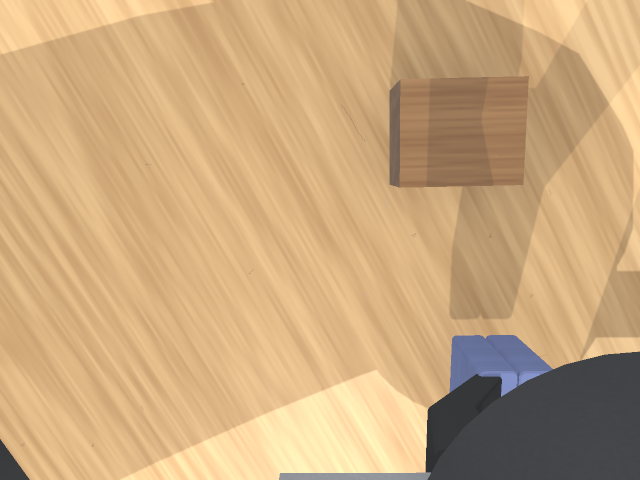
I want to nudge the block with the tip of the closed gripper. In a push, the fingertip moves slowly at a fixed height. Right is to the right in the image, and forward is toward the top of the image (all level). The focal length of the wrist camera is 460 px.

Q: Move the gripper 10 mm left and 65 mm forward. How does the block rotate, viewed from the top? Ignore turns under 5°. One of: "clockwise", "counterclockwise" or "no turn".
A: no turn

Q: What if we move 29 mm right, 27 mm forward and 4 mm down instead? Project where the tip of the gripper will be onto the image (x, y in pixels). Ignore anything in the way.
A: [571, 287]

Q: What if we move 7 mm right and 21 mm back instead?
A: [500, 432]
